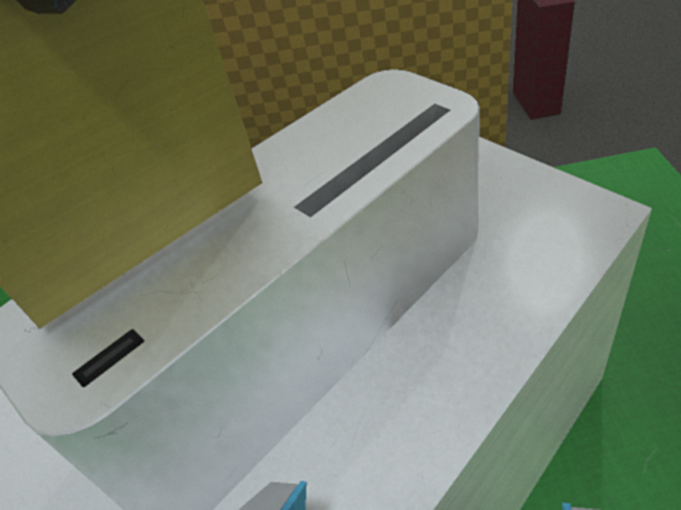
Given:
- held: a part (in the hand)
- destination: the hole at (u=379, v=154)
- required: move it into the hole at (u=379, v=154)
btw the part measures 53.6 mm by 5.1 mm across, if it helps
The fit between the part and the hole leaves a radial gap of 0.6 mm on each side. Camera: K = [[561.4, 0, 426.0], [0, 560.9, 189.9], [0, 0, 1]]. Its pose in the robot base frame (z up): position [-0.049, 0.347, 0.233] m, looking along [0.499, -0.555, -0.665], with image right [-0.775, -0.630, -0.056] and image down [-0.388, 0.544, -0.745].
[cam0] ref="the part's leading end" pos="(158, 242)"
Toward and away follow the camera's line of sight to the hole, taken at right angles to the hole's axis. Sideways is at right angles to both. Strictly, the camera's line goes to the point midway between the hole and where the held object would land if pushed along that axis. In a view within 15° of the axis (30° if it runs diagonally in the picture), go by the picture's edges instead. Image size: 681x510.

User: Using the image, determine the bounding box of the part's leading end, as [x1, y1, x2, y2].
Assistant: [29, 175, 263, 329]
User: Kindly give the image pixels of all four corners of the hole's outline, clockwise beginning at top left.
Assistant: (293, 207), (434, 103), (451, 109), (310, 217)
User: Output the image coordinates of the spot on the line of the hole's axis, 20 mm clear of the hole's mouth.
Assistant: (370, 88)
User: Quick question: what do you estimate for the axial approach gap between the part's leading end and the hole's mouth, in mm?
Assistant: 2.9 mm
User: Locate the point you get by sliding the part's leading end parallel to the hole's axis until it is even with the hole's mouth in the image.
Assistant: (163, 251)
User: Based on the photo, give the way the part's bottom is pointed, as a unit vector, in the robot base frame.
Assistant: [0.02, -0.01, -1.00]
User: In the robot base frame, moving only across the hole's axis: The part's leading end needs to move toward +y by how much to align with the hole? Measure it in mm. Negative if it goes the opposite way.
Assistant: -54.6
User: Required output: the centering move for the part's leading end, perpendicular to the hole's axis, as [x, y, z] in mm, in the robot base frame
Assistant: [-16.1, -54.6, 0.0]
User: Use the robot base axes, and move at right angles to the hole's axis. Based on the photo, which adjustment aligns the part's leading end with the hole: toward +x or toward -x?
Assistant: -x
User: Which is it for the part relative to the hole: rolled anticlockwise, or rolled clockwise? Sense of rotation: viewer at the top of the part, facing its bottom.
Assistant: clockwise
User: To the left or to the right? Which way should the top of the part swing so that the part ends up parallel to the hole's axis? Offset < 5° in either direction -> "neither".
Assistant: neither
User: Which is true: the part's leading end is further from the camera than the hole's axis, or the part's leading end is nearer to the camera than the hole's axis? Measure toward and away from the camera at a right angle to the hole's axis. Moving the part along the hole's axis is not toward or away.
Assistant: nearer
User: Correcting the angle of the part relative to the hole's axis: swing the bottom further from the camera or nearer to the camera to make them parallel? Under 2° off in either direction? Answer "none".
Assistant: none
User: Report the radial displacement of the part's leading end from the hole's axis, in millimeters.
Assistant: 56.9 mm
